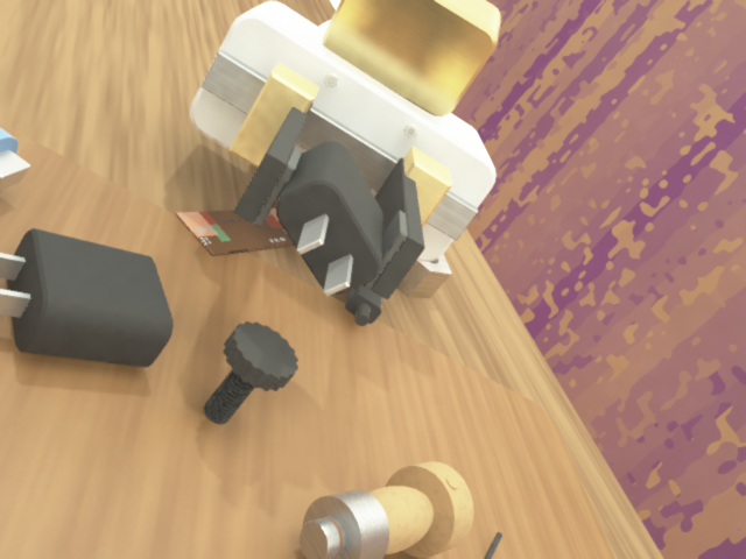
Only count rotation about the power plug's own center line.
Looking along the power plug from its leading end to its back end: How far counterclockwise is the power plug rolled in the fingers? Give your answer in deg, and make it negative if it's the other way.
-30.2
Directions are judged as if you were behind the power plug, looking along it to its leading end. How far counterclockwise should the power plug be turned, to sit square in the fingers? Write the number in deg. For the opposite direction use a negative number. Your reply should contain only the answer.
-30.2
